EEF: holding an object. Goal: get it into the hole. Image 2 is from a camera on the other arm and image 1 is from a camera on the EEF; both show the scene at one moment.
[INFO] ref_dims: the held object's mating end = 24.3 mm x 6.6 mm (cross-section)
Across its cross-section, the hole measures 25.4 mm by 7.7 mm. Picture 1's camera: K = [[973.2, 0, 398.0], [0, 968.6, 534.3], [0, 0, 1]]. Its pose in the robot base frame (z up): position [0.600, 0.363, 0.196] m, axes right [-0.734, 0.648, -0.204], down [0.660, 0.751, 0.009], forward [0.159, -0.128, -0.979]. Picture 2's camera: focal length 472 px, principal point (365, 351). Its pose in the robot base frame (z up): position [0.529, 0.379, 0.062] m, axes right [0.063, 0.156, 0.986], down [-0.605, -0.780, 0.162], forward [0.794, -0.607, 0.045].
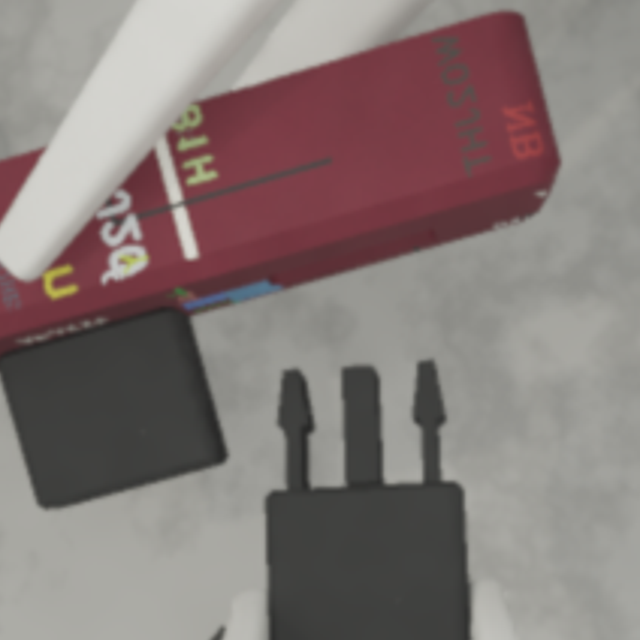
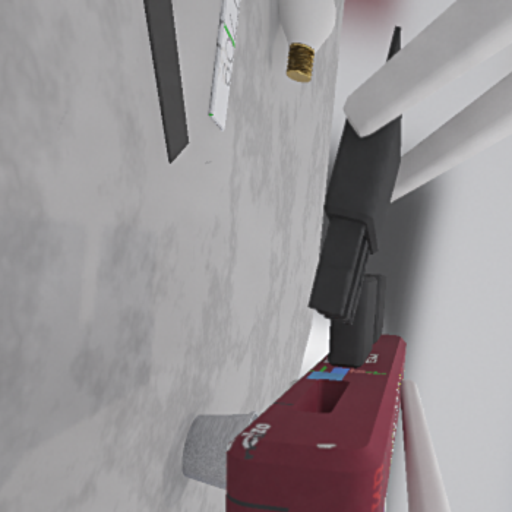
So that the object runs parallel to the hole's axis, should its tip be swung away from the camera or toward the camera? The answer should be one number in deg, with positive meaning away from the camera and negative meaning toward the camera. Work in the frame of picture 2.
10

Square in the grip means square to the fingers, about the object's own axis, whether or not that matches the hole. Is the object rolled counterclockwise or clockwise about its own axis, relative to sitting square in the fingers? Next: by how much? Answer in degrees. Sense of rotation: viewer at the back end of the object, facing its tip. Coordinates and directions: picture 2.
counterclockwise, 6°

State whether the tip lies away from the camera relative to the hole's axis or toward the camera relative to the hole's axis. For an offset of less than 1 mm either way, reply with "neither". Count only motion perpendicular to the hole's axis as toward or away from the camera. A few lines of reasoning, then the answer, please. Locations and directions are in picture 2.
Picture 2: tip at (332, 316), hole at (323, 393)
Picture 1: tip at (360, 370), hole at (351, 258)
Let g be the gap along the axis, d the offset away from picture 2's camera, and s the offset to the right in picture 2
s ≈ 0.8 mm
In picture 2 it looks 16.0 mm out along the axis: 0.96 g + 0.27 d = 16.0
In picture 1 it looks -3.0 mm across the axis (right is positive): -0.97 d - 0.22 s = -3.0
Solving: g = 15.8 mm, d = 2.9 mm
=> away

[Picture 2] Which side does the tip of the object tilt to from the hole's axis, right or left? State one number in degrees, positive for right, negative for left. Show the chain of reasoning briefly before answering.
Tip at (332, 316)
30 mm back along its center line: (367, 178)
If it were straight, that would be at (340, 165)
The difference has a component of 28.5 px right
At about 4.93 px/mm, that's 28.5 / 4.93 = 5.8 mm
Its back end leans asin(5.8 / 30) = 11° that way, so its tip points left
=> -11

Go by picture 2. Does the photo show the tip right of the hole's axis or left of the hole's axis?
right

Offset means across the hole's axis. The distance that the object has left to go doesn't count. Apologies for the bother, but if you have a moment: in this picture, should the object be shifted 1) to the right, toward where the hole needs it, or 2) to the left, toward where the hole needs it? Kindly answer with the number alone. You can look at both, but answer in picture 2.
2

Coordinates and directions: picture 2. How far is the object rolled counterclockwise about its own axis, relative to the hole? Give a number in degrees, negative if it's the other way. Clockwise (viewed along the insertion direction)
1
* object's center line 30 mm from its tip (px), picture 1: (368, 575)
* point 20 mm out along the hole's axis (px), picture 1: (388, 392)
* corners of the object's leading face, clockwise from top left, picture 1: (281, 369), (434, 359), (437, 371), (291, 380)
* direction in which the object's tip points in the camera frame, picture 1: [-0.04, -1.00, 0.09]
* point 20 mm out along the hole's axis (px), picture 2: (329, 297)
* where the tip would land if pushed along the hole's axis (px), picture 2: (327, 390)
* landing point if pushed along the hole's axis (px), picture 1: (331, 263)

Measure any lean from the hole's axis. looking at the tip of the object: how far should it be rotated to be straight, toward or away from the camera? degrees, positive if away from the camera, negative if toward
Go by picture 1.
-9°

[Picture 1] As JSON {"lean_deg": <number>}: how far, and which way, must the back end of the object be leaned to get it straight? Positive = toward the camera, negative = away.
{"lean_deg": -9}

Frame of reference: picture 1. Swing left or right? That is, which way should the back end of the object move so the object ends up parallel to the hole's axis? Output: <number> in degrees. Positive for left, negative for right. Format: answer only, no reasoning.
-13

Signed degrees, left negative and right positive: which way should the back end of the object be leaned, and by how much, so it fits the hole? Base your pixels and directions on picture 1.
+13°
